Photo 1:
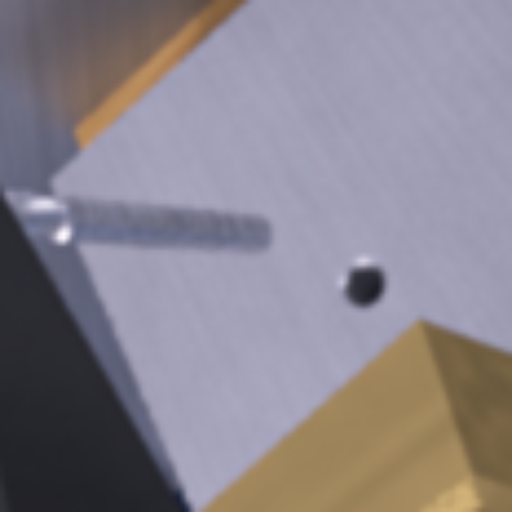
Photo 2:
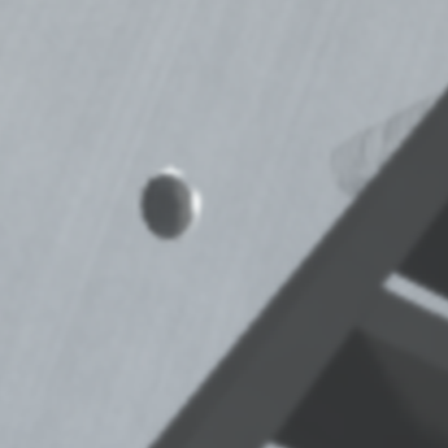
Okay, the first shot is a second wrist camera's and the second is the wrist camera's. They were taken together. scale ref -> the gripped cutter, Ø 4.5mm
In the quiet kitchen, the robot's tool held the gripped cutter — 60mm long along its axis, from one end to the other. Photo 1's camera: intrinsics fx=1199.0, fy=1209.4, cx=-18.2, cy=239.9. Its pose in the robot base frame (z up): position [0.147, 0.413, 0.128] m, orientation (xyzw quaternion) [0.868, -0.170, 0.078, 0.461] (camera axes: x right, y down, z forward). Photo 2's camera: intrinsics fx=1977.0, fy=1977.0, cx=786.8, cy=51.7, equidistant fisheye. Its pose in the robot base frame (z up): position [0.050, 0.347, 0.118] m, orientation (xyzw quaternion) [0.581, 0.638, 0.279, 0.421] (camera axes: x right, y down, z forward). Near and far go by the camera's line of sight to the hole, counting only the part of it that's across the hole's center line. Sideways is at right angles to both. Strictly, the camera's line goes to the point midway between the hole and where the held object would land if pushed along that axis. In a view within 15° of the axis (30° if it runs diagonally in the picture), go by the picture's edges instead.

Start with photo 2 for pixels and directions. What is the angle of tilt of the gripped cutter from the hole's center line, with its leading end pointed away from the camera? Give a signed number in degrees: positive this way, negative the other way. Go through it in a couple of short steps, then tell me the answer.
If it were straight, the gripped cutter would be seen about 41° from end-on
It's seen about 29° from end-on
Its tail end leans 41 - 29 = 12° toward the camera, so its leading end points away from the camera
Answer: 12
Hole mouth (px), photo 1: (363, 284)
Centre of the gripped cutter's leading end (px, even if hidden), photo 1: (259, 235)
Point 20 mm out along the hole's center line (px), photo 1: (274, 245)
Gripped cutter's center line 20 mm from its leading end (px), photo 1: (113, 223)
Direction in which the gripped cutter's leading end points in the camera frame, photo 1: [0.84, 0.06, 0.53]
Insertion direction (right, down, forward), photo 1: [0.70, 0.23, 0.68]
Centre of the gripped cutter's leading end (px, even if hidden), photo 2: (355, 170)
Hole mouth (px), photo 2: (170, 205)
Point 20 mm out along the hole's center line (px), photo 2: (331, 182)
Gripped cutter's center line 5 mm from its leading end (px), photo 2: (386, 154)
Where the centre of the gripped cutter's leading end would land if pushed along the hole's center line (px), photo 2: (173, 197)
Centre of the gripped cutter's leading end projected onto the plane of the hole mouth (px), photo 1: (359, 279)
